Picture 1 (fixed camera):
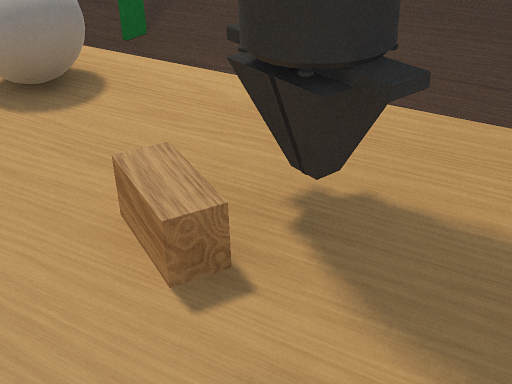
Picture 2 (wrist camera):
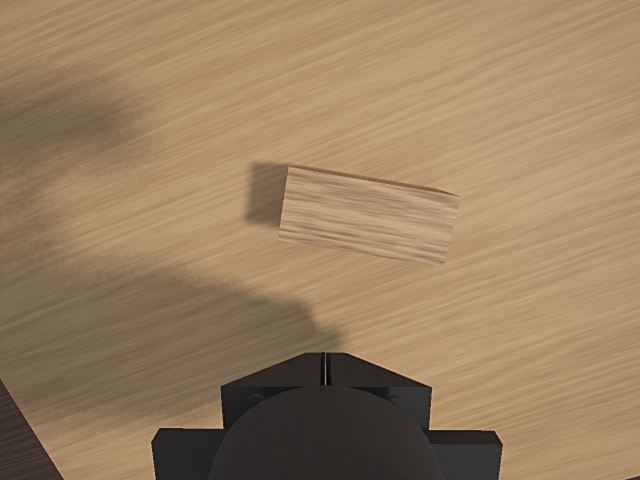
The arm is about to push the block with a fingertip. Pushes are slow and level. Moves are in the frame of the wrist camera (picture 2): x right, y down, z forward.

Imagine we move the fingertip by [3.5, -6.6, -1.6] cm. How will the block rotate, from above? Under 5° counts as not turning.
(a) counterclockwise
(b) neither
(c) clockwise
a

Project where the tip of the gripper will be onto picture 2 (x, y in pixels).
[428, 189]

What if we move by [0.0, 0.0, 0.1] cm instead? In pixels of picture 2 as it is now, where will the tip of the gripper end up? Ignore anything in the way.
[325, 365]

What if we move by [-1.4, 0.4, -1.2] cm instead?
[286, 390]
